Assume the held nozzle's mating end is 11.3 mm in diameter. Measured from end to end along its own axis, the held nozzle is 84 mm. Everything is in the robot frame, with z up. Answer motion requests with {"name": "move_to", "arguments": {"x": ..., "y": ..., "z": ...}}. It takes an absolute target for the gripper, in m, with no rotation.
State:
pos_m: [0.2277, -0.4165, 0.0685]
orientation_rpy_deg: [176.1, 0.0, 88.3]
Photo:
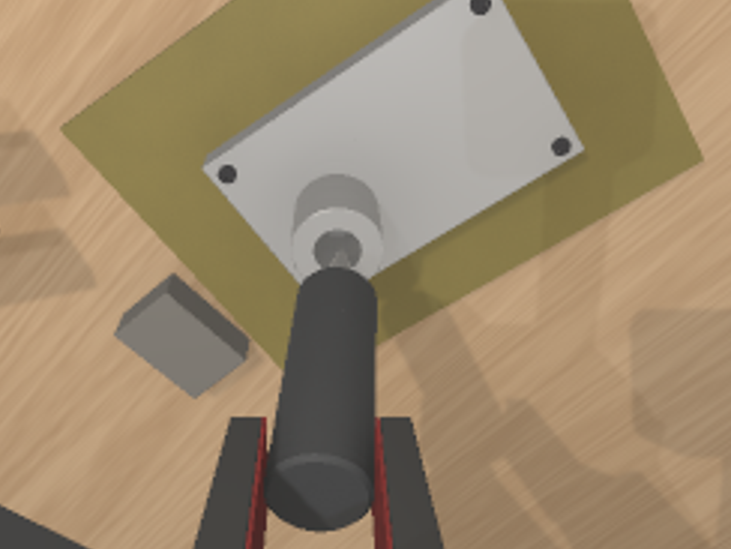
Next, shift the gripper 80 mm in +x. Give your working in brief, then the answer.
Now at [0.2277, -0.4165, 0.0685]
Move by [0.0800, 0.0000, 0.0000]
x: 0.2277 + 0.0800 = 0.3077
y: -0.4165 + 0.0000 = -0.4165
z: 0.0685 + 0.0000 = 0.0685
Final answer: {"name": "move_to", "arguments": {"x": 0.3077, "y": -0.4165, "z": 0.0685}}
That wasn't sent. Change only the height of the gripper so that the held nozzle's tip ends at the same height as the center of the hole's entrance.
{"name": "move_to", "arguments": {"x": 0.2277, "y": -0.4165, "z": 0.0669}}
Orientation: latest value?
[176.1, 0.0, 88.3]
